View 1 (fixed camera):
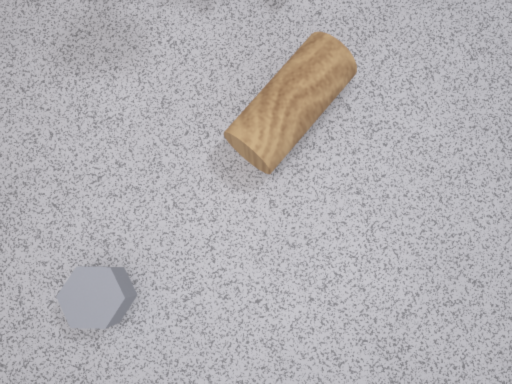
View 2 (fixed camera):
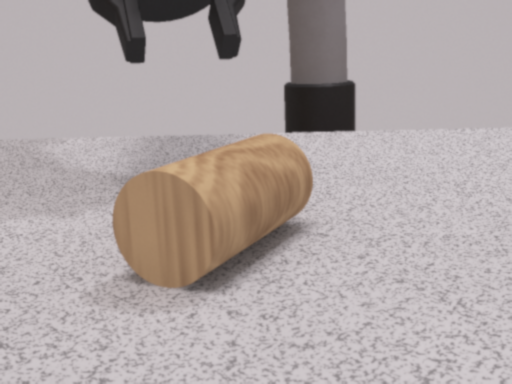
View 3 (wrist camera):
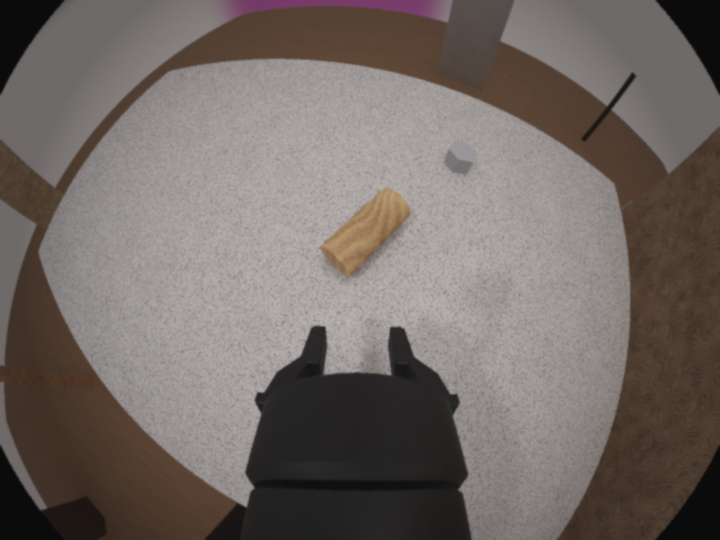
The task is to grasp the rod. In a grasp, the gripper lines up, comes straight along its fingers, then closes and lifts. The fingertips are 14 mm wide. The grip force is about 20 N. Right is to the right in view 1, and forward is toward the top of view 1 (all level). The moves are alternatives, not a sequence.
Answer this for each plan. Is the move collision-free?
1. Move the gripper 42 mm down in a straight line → Yes.
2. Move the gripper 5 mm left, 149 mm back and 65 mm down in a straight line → No.
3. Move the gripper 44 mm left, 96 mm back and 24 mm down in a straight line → Yes.
